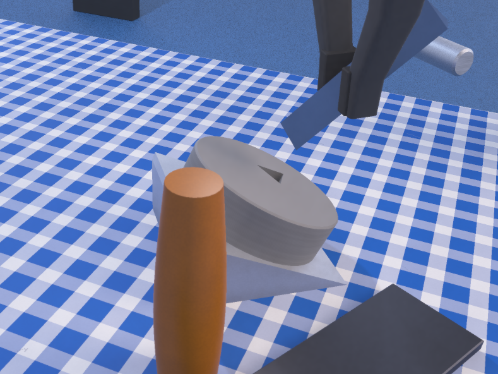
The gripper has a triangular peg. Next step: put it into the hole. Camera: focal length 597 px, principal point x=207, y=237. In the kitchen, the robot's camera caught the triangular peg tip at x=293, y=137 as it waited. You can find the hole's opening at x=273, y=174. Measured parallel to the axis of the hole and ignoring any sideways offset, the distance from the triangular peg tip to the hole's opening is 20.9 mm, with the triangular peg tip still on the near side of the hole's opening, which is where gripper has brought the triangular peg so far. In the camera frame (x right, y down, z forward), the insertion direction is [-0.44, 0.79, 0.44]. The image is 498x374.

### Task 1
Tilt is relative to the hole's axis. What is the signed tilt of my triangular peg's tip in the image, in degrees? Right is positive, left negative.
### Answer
-19°
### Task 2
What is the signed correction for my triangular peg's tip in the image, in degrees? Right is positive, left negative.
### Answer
19°
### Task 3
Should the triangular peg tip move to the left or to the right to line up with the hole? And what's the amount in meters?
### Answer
Right, 0.0008 m
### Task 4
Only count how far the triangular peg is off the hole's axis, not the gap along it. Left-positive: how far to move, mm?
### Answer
-0.8 mm
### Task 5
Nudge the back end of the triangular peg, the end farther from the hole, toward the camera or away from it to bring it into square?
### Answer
Away from it
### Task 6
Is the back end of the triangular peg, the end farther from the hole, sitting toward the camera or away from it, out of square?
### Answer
Toward the camera
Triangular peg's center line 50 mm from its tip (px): x=378, y=67
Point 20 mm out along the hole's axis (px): x=293, y=139
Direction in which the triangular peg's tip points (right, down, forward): [-0.64, 0.50, 0.58]
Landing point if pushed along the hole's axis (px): x=271, y=173
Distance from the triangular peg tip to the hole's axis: 0.0012 m
